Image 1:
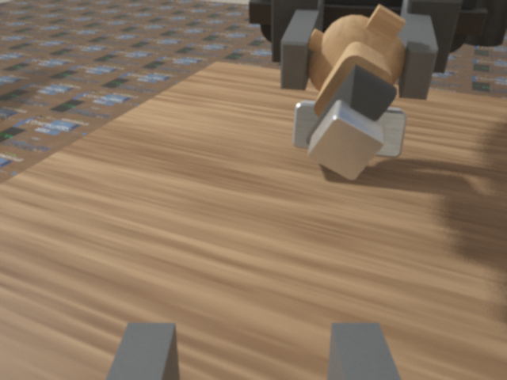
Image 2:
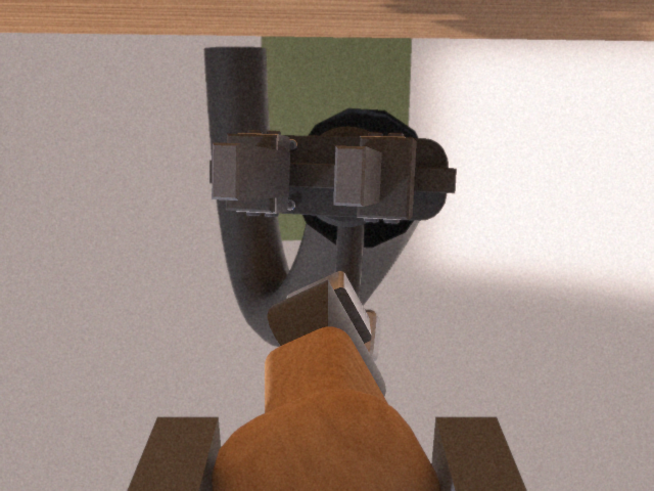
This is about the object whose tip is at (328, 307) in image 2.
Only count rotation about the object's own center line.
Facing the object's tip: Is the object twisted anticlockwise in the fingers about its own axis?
No
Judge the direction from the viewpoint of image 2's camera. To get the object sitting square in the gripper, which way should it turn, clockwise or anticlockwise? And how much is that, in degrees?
Clockwise, 27°
